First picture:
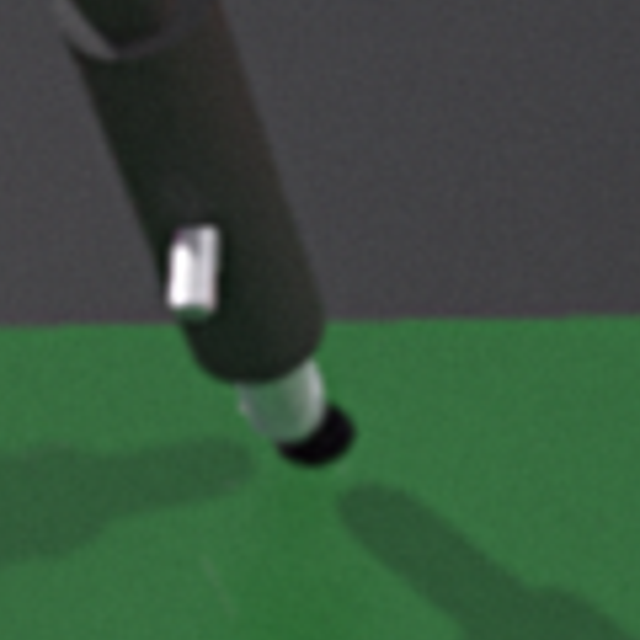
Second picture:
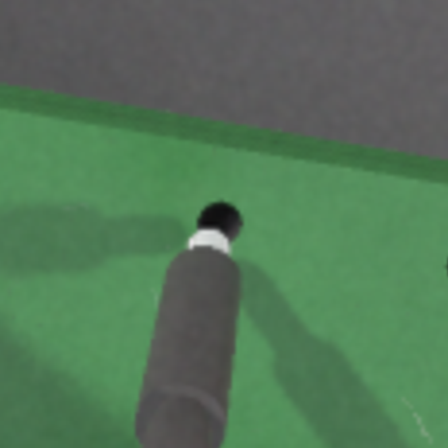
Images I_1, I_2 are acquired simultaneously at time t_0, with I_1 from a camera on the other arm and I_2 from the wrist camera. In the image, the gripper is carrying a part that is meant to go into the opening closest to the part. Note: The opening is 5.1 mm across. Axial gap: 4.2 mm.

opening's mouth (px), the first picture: (314, 434)
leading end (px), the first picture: (288, 414)
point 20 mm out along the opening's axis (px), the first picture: (283, 232)
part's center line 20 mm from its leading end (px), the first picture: (220, 230)
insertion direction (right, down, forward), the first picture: [-0.06, 0.63, 0.78]
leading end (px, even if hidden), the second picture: (209, 246)
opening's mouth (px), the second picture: (219, 223)
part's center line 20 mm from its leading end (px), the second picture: (196, 322)
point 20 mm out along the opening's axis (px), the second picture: (229, 284)
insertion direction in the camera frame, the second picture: [0.01, -0.43, 0.90]
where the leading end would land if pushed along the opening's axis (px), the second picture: (207, 234)
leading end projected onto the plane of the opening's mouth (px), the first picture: (294, 454)

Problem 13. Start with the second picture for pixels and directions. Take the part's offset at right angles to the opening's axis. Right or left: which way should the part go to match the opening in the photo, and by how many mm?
Right, 2 mm

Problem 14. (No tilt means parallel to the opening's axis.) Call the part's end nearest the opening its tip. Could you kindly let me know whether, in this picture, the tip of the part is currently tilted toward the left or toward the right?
The tip is tilted toward the right.

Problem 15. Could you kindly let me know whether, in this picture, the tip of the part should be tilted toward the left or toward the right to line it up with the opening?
The tip should be tilted toward the left.

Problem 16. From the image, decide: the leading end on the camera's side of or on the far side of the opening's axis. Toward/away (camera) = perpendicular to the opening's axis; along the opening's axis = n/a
far side

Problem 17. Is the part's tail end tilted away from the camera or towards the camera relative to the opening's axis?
away

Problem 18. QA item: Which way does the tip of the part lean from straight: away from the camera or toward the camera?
The tip leans 3° toward the camera.
